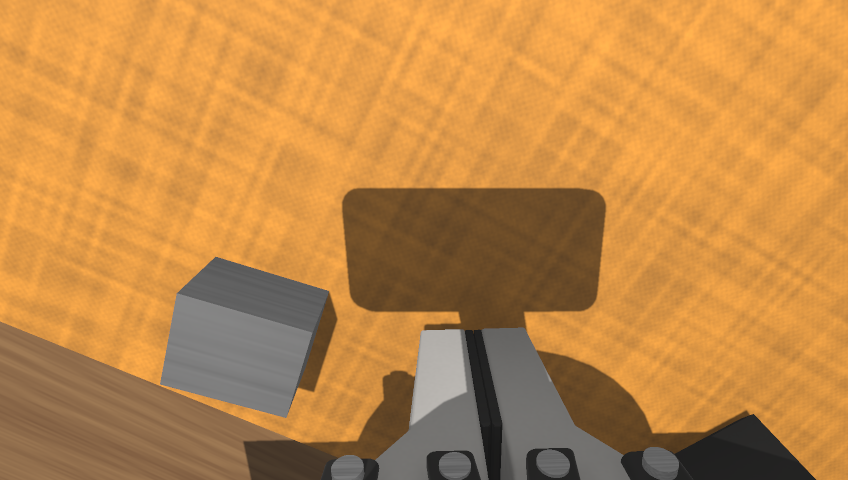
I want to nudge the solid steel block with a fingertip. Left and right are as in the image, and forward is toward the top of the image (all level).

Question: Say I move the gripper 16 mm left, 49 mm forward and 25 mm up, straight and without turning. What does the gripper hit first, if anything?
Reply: Nothing

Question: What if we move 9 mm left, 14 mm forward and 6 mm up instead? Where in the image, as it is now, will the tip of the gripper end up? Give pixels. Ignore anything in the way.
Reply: (433, 327)
